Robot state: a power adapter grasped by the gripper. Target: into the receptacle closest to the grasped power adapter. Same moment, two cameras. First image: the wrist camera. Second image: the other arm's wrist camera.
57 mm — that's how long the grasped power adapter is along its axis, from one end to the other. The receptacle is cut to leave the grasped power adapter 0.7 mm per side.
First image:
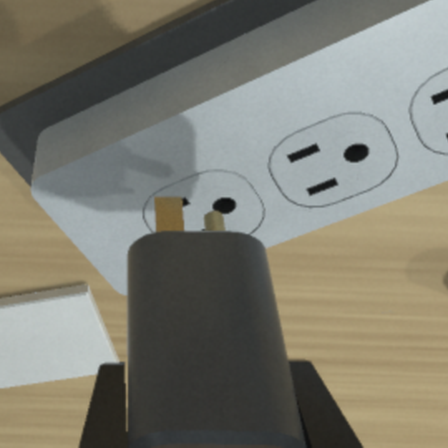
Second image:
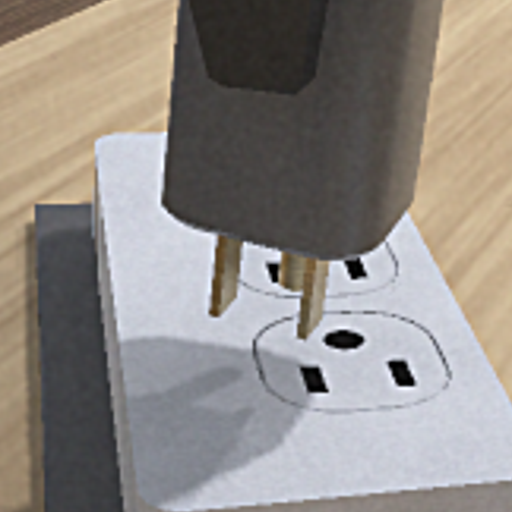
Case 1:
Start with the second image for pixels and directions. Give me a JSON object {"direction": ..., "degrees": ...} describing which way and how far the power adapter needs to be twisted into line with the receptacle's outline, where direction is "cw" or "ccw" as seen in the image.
{"direction": "ccw", "degrees": 29}

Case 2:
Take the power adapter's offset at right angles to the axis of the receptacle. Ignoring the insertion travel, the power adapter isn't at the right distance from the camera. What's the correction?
Move it farther from the camera.

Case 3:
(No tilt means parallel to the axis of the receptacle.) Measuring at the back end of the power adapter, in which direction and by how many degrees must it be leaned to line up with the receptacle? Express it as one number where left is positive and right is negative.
+4°

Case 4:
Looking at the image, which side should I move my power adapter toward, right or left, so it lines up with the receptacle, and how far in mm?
Right, 10.7 mm

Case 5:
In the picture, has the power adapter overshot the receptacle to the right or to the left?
It has overshot to the left.

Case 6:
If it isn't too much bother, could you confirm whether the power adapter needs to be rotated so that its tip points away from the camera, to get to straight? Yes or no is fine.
No

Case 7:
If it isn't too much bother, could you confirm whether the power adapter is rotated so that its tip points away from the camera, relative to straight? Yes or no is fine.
Yes
